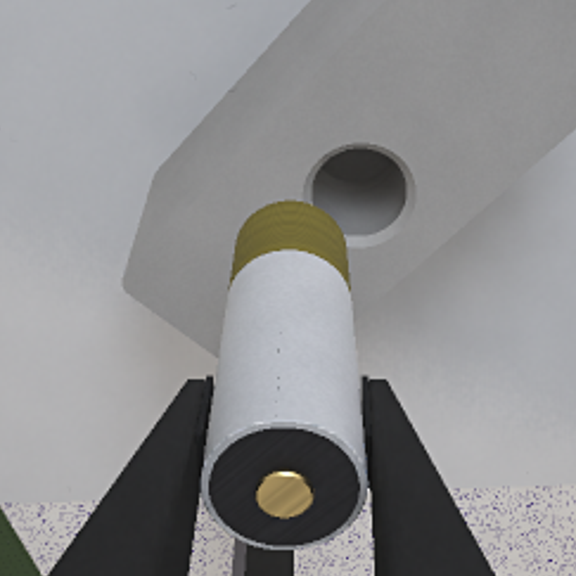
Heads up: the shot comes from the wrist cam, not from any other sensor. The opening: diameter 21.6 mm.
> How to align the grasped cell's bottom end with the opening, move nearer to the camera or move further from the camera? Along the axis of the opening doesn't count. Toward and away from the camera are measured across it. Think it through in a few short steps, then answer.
Tip at (291, 252), opening at (359, 197)
Gap along the axis ≈ 36.5 mm
Pushed straight in, it lands at (293, 170)
Its miss has a component of 29.8 px nearer to the camera
Scale that way ≈ 4.19 px/mm
Offset = 29.8 / 4.19 = 7.1 mm
=> further
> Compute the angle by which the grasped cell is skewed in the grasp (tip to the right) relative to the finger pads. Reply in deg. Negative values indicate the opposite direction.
-1
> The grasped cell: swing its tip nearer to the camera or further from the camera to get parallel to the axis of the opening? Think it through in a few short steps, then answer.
If it were straight, the grasped cell would be seen about 29° from end-on
It's seen about 25° from end-on
Its tail end leans 29 - 25 = 4° nearer to the camera, so its tip points further from the camera
=> nearer
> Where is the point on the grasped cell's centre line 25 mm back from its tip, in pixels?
(289, 316)
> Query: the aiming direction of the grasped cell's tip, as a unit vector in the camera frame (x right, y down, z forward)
[-0.02, -0.54, 0.84]
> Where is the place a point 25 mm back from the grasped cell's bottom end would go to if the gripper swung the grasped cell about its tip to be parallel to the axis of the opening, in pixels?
(288, 327)
